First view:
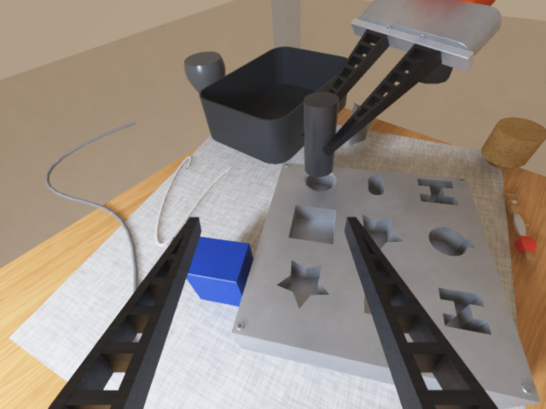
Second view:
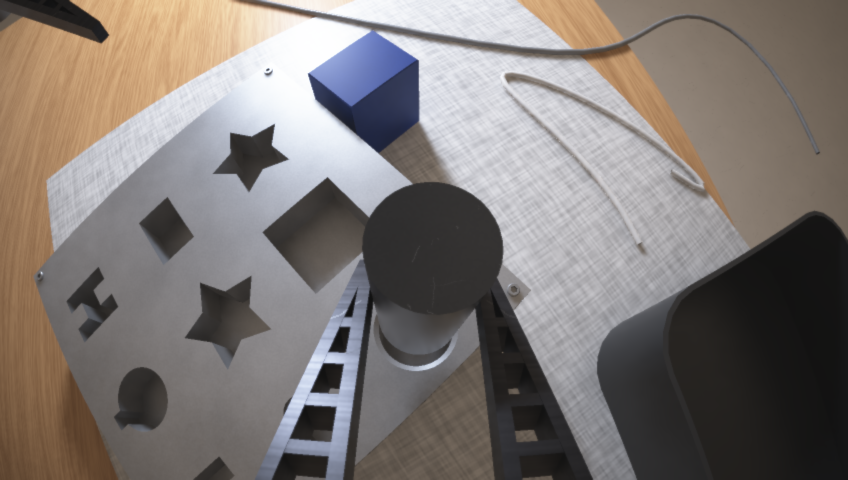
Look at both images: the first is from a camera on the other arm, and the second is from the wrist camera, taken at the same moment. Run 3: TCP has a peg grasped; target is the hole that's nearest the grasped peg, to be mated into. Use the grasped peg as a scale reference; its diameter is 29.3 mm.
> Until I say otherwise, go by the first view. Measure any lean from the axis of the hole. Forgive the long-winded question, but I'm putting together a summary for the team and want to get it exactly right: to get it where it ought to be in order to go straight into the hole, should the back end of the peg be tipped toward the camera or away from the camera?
Toward

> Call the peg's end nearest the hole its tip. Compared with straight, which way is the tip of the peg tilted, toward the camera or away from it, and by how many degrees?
Toward the camera, 3°

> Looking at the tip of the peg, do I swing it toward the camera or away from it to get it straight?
Away

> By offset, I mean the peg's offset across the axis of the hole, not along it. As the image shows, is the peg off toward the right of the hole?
No
